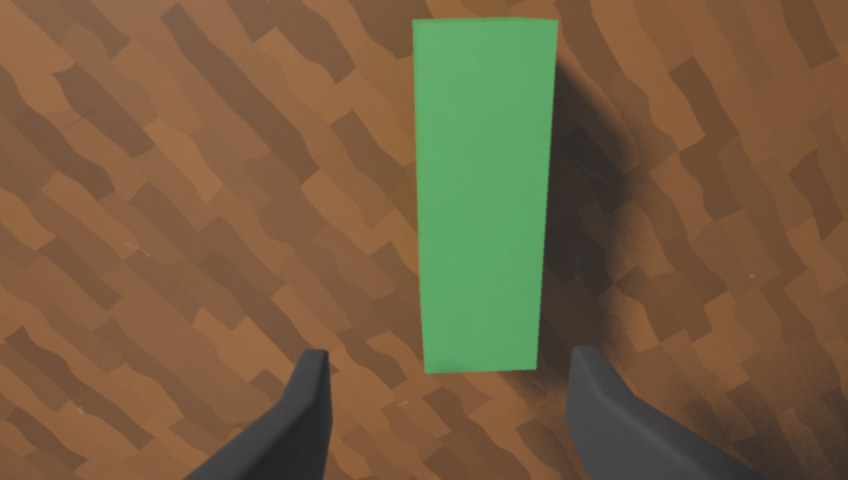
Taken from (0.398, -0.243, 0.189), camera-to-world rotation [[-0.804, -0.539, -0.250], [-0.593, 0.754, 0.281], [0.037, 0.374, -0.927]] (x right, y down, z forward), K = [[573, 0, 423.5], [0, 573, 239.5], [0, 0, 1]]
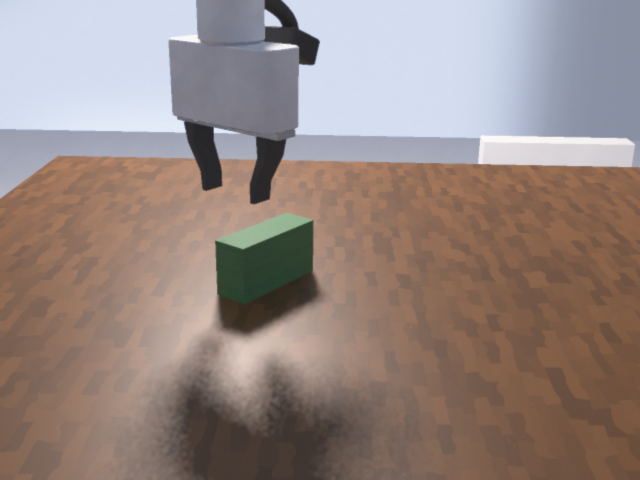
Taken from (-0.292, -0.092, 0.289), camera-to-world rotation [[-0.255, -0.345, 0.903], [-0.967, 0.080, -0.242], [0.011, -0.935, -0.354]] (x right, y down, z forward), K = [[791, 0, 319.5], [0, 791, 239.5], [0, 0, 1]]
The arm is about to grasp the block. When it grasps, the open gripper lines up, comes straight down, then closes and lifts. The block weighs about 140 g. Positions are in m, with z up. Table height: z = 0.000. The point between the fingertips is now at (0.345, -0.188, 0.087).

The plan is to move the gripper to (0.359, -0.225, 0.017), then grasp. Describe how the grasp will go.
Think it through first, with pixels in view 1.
Open fingertips: (386, 142) and (554, 142)
Their height above the table: 0.017 m
Way in: clear.
The fingers overlap it by 0.033 m from their tips.
Width at the pads: 0.031 m
Once gripped, the pads press on it head-on.
Weight: about 140 g
Center of mass: (472, 188), 0.012 m horizontally from the middle of where it's gripped
The pads can hold that.
Answer: It's held firmly, and lifts cleanly.
